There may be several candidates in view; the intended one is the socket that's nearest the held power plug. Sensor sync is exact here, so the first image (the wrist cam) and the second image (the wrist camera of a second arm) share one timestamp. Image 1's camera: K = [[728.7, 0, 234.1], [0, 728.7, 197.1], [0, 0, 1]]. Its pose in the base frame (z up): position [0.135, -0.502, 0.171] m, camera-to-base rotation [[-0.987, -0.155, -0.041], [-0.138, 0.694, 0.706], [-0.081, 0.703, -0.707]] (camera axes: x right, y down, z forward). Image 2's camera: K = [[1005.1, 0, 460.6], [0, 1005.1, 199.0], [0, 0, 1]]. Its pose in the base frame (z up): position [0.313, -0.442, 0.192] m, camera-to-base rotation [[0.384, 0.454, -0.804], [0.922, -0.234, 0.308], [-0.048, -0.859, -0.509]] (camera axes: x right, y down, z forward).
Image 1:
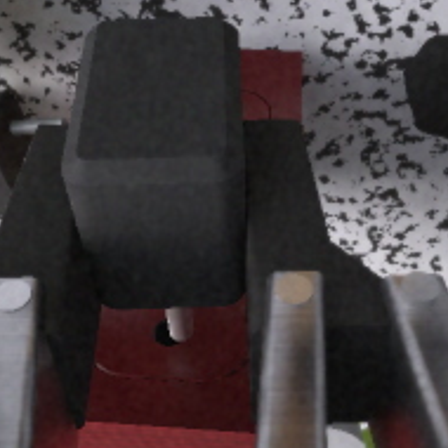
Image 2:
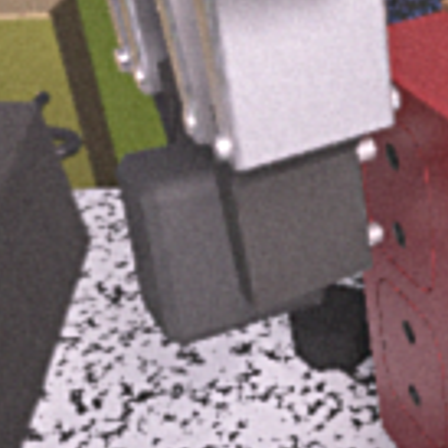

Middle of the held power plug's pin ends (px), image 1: (183,286)
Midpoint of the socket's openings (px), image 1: (176,290)
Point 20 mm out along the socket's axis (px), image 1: (169,218)
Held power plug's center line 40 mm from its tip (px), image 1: (162,129)
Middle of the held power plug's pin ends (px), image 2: (375,190)
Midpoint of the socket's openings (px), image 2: (395,196)
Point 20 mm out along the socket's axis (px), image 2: (308,226)
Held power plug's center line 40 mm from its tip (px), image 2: (188,240)
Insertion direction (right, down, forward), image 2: [0.86, -0.30, 0.42]
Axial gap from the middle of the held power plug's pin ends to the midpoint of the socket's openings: 3.7 mm
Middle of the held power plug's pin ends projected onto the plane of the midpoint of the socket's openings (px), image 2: (391,185)
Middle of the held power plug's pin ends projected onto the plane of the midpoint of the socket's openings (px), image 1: (184,299)

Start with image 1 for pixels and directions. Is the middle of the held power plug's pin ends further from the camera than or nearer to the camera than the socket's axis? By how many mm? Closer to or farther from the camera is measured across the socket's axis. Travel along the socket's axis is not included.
Nearer, 2.2 mm

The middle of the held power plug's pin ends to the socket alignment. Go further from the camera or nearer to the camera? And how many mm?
Further, 2.2 mm

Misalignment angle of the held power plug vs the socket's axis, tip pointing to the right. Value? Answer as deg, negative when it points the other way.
1

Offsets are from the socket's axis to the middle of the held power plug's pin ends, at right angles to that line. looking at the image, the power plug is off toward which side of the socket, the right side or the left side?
the right side

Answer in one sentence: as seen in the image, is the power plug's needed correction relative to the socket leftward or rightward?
Its needed correction is leftward.

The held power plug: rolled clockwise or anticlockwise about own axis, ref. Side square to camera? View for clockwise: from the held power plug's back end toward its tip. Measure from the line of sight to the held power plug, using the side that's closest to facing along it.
Clockwise

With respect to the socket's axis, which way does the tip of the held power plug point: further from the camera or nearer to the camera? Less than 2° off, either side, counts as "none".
Further

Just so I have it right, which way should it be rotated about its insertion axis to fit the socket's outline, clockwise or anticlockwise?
Clockwise
